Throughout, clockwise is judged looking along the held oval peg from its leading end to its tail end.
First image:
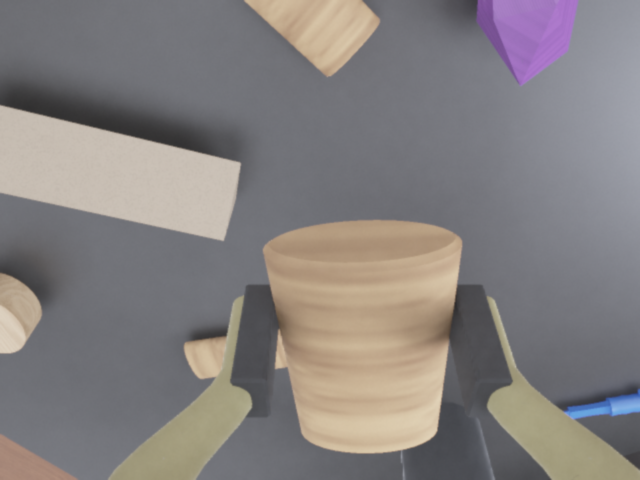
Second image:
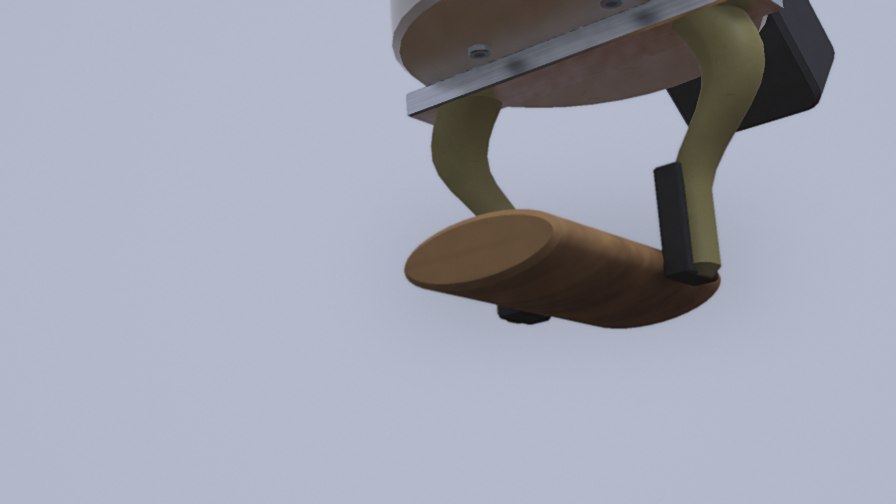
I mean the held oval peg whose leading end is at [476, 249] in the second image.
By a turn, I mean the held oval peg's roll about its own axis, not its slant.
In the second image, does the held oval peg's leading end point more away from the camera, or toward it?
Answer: toward
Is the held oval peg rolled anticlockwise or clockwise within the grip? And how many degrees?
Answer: 1 degree anticlockwise
